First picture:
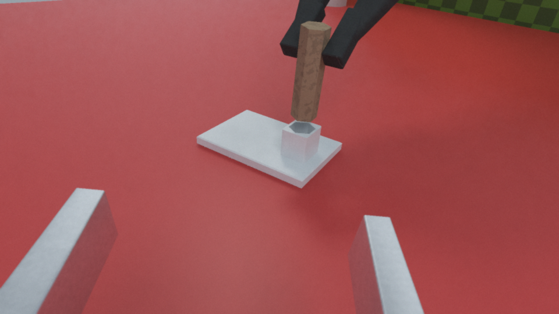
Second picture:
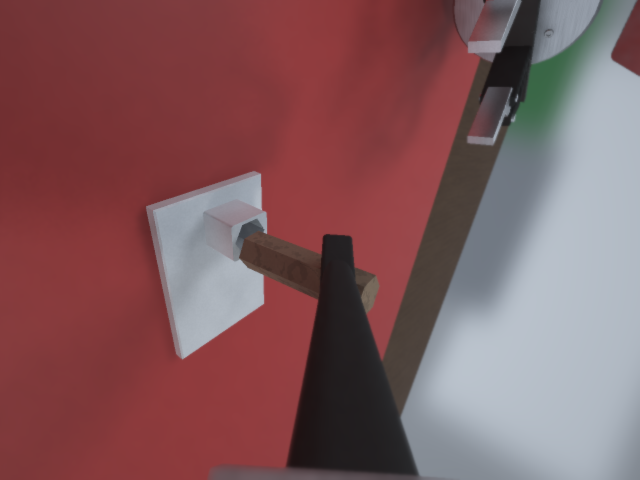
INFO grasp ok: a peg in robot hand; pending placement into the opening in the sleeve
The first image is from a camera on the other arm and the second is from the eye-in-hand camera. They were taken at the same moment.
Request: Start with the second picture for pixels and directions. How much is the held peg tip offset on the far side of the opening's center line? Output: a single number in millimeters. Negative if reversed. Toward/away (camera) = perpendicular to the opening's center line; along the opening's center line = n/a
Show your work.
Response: The second picture: tip at (253, 249), opening at (250, 236)
The first picture: tip at (303, 115), opening at (302, 127)
Let g be the gap along the axis, d the offset away from the second picture's camera, and s the offset downward in the second picture
s ≈ 4.0 mm
In the second picture it looks 3.3 mm out along the axis: 0.76 g + 0.65 d - 0.01 s = 3.3
In the first picture it looks 0.1 mm across the axis (right is positive): -0.94 d - 0.35 s = 0.1
Solving: g = 5.8 mm, d = -1.6 mm
Answer: -1.6
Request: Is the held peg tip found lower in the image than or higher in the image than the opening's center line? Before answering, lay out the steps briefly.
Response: Tip at (253, 249), opening at (250, 236)
Gap along the axis ≈ 5.6 mm
Pushed straight in, it lands at (243, 244)
Its miss has a component of 10.0 px down in the image
Scale that way ≈ 2.51 px/mm
Offset = 10.0 / 2.51 = 4.0 mm
Answer: Lower
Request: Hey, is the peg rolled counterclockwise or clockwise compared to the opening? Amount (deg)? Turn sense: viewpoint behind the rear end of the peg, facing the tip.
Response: Counterclockwise, 1°
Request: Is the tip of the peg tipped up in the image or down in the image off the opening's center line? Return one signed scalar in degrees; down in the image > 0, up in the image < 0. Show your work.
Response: Tip at (253, 249)
50 mm back along its center line: (366, 296)
If it were straight, that would be at (360, 308)
The difference has a component of 12.8 px up in the image
At about 3.13 px/mm, that's 12.8 / 3.13 = 4.1 mm
Its rear end leans asin(4.1 / 50) = 5° that way, so its tip points down in the image
Answer: 5
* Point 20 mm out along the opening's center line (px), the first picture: (305, 95)
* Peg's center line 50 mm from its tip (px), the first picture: (316, 27)
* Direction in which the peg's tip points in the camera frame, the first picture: [-0.08, 0.79, 0.60]
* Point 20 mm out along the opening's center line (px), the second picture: (287, 255)
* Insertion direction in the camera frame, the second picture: [-0.78, -0.36, 0.50]
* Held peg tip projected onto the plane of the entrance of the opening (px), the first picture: (302, 124)
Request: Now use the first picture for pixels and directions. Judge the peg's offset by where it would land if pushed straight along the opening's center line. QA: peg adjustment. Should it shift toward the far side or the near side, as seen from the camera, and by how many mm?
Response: Near side, 4.3 mm
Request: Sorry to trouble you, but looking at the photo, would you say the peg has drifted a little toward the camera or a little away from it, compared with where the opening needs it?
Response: away
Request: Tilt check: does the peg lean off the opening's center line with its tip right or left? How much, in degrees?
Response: Left, 1°
